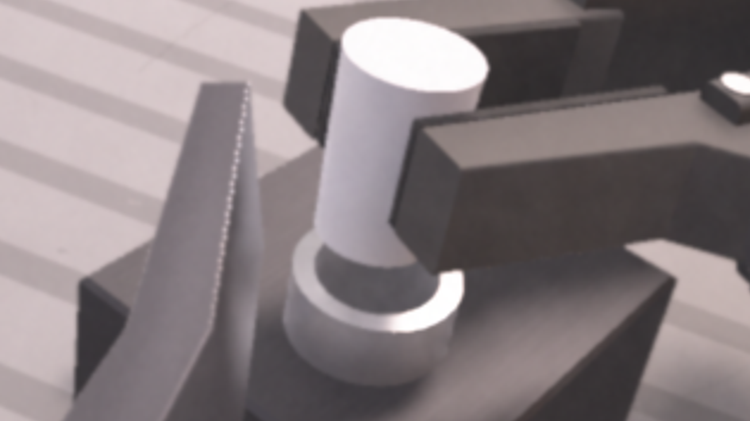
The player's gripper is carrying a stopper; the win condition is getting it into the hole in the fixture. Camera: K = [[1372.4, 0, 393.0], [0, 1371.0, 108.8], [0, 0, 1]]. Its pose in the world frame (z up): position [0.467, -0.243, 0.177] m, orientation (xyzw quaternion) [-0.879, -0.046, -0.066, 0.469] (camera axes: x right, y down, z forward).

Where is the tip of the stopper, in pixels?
(373, 230)

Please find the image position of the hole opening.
(377, 270)

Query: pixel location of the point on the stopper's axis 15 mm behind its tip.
(397, 129)

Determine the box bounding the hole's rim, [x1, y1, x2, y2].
[314, 229, 441, 315]

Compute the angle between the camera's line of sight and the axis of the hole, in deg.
50

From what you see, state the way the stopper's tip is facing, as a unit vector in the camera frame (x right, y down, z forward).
[-0.20, 0.85, 0.48]

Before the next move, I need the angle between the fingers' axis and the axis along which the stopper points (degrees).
90

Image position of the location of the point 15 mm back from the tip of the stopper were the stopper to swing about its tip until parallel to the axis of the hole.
(392, 133)

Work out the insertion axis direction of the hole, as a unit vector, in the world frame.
[0.00, 0.00, -1.00]

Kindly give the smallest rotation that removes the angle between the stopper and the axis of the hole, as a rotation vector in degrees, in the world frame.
[4, -2, 0]

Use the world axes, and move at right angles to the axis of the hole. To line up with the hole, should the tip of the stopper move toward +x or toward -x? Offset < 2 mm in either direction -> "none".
none

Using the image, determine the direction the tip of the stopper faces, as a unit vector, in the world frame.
[-0.04, -0.08, -1.00]

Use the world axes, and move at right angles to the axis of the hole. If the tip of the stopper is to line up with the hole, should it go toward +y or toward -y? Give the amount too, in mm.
0.2 mm -y

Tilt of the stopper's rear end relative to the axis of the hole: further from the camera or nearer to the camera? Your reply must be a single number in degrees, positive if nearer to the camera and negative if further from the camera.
-5

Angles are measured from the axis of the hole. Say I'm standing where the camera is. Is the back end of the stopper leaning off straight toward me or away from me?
Away

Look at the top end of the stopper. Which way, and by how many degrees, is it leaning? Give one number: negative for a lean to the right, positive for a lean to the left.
-2°

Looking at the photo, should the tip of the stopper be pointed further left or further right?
It should be pointed further right.
